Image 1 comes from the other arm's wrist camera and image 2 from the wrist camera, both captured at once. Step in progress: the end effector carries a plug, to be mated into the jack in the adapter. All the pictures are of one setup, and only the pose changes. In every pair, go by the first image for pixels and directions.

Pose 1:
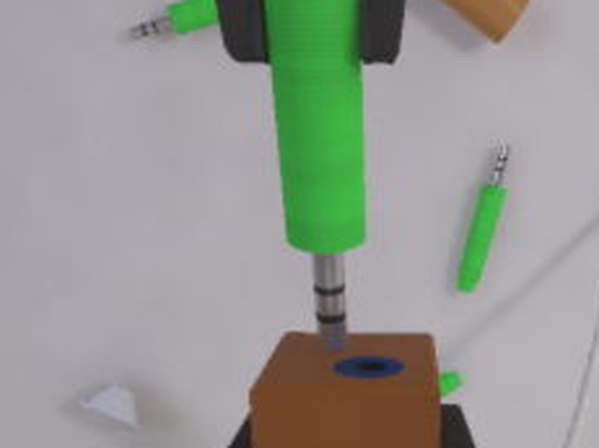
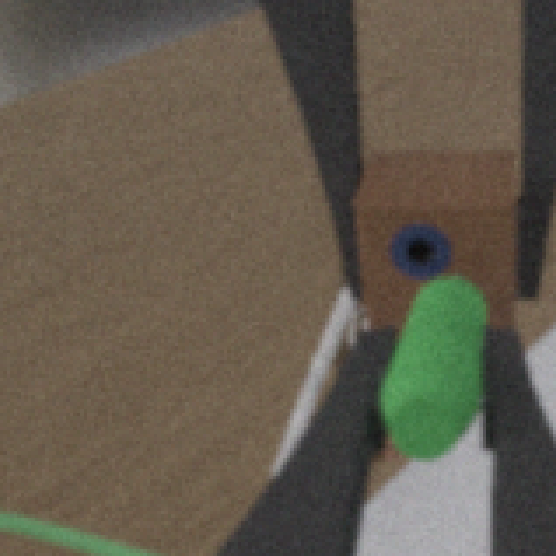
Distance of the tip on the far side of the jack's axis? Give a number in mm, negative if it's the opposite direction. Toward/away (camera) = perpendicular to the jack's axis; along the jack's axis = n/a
4.9
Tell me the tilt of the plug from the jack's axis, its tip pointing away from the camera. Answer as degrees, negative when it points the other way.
16
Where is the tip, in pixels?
[333, 347]
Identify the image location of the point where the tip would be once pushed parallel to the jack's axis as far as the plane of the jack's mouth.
[333, 355]
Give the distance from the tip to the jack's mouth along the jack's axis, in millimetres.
0.9

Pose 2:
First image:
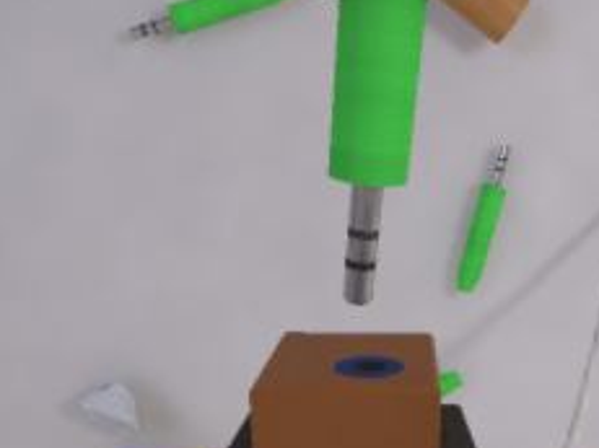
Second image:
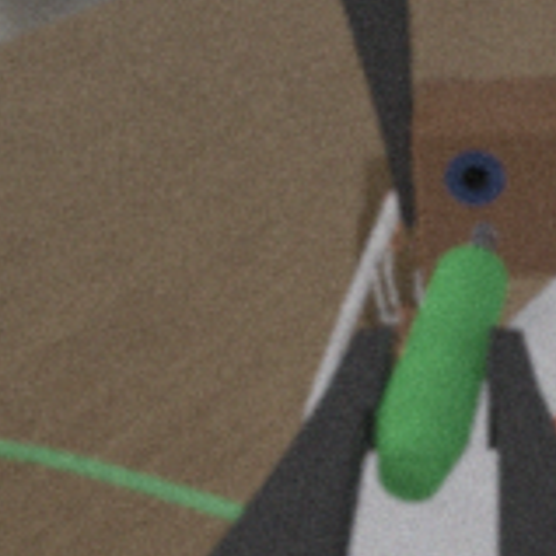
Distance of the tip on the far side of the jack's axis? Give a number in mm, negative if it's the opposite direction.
4.6
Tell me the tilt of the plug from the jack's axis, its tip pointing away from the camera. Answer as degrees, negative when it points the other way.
7
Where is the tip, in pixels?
[357, 301]
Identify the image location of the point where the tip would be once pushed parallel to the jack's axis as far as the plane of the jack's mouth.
[358, 355]
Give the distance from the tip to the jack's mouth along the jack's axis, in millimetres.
6.5
